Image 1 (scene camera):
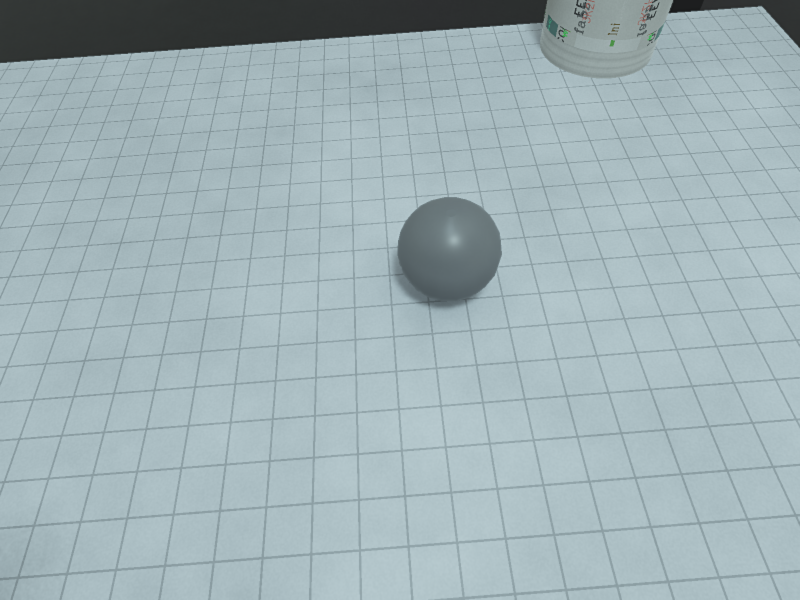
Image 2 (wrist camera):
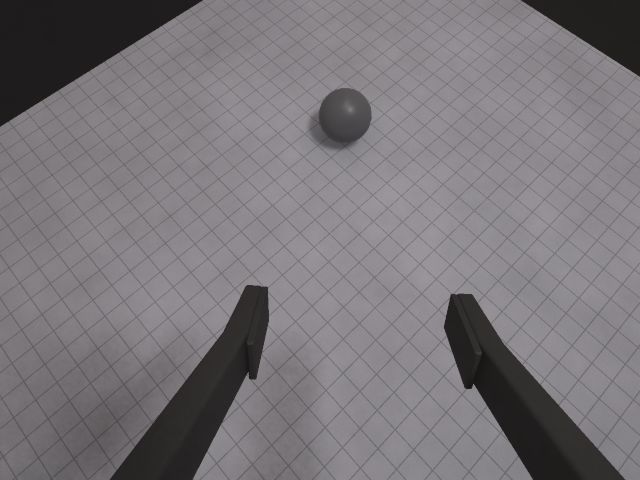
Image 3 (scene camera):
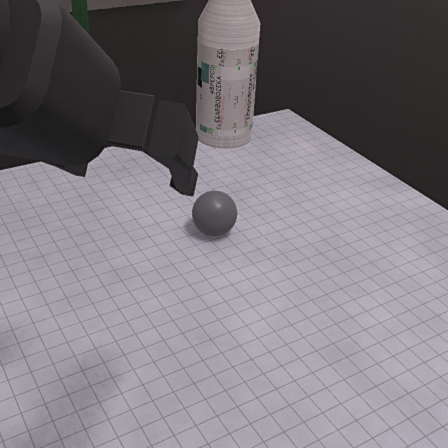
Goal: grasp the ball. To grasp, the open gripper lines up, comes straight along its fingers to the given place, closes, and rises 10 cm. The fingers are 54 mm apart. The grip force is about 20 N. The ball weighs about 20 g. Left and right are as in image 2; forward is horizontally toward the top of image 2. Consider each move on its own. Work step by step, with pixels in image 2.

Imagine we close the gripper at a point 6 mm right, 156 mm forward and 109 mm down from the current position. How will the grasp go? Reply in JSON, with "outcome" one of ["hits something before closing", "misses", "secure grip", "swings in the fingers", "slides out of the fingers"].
Open fingertips: (306, 114) and (385, 117)
Their height above the table: 42 mm
Way in: clear.
Between the pads: nothing. They close 8 mm short of it.
Answer: {"outcome": "misses"}

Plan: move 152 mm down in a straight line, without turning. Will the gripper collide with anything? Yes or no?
Path of the gripper's tip: (357, 306) to (338, 357)
Height above the table: 152 mm to 0 mm
After 148 mm, a finger hits the table at (384, 366).
Answer: Yes

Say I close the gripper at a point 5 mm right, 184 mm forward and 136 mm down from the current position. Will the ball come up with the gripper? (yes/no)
Open fingertips: (306, 107) and (376, 109)
Their height above the table: 16 mm
Way in: clear.
The fingers overlap it by 30 mm from their tips.
Width at the pads: 39 mm
Once gripped, the pads press on it head-on.
Weight: about 20 g
Center of mass: (345, 116)
The pads can hold that.
Answer: yes
